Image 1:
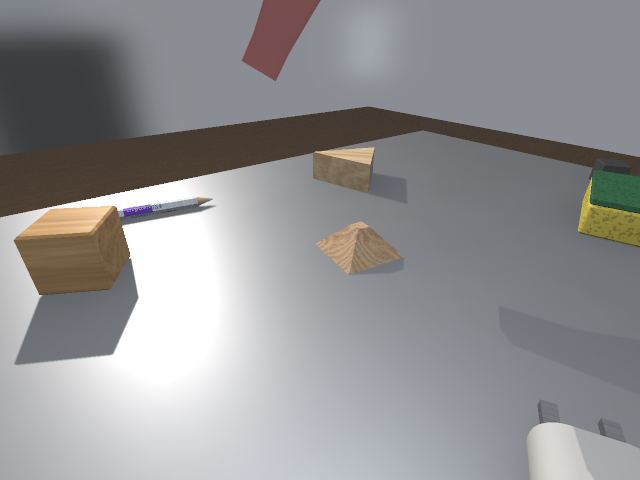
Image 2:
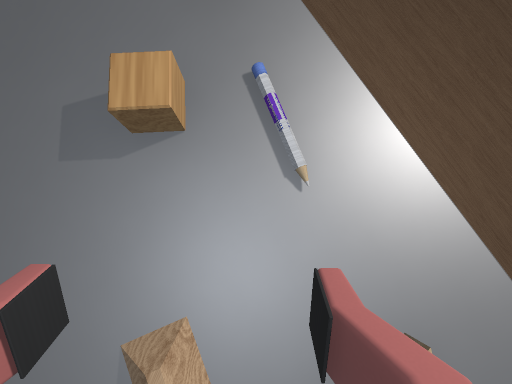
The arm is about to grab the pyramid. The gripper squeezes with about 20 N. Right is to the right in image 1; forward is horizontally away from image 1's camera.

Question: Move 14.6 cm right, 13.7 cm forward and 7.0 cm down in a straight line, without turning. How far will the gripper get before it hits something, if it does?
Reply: All the way
